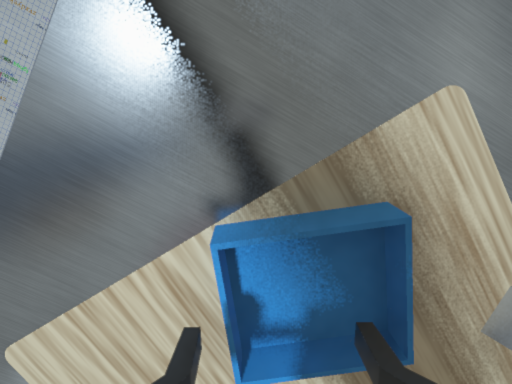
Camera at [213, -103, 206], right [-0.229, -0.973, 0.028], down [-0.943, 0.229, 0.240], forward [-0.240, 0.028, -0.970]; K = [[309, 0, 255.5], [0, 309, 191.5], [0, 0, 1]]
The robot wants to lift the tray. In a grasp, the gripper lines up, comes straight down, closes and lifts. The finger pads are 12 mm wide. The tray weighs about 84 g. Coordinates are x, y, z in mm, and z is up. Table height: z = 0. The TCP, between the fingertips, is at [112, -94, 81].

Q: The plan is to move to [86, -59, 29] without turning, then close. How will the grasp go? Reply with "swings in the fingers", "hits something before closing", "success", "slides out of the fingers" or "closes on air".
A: success
